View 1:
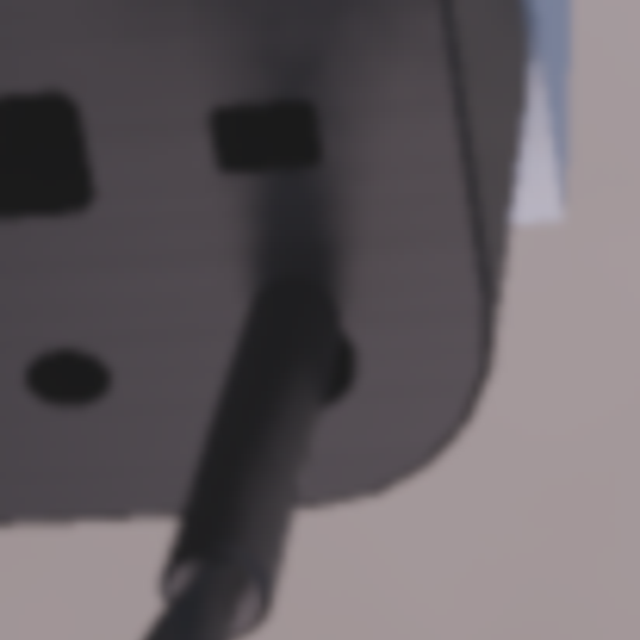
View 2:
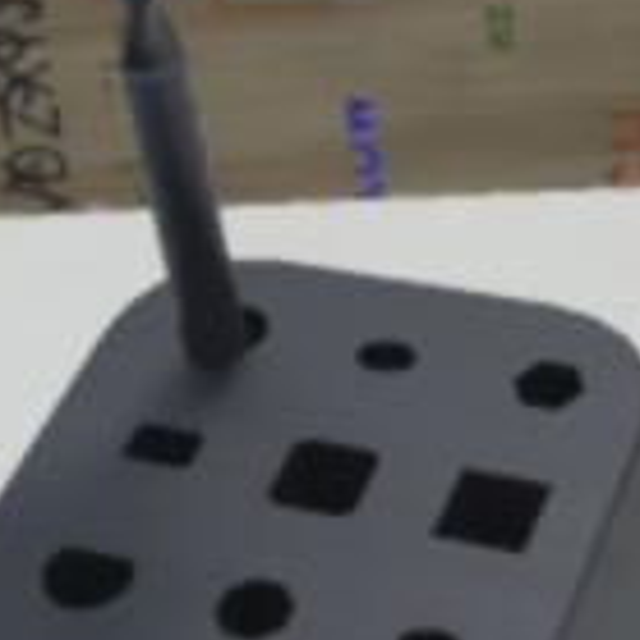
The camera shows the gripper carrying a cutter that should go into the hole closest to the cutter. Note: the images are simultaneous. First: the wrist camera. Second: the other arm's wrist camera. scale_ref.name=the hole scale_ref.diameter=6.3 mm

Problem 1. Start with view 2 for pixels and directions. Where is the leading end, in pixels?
[217, 352]
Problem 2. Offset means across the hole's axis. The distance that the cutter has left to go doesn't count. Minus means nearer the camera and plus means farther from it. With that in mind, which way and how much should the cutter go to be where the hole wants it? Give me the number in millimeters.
+2.4 mm
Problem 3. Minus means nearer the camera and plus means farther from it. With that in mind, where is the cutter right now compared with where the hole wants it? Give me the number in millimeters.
-2.4 mm
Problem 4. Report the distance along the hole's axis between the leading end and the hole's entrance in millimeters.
0.1 mm
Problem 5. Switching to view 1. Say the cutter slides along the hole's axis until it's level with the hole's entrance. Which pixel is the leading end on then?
[296, 315]
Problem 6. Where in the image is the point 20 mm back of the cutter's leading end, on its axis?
[246, 486]
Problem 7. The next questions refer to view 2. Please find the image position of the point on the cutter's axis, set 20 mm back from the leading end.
[174, 165]
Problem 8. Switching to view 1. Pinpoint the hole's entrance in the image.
[302, 362]
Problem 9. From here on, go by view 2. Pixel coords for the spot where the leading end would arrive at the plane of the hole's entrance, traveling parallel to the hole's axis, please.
[217, 353]
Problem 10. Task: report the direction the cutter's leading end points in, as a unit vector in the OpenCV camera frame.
[0.15, 0.79, 0.60]
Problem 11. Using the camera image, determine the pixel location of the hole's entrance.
[232, 329]
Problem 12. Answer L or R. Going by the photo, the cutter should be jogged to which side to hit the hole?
R
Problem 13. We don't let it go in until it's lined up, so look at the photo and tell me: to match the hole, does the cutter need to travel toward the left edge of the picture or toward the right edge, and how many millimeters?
Toward the right edge, 1.6 mm
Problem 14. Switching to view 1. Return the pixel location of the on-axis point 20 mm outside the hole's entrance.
[255, 535]
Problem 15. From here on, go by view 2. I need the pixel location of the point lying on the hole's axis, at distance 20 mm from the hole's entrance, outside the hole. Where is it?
[191, 144]
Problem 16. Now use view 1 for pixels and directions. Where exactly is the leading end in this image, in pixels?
[295, 316]
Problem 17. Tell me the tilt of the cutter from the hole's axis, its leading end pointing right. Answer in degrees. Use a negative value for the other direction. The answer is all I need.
0
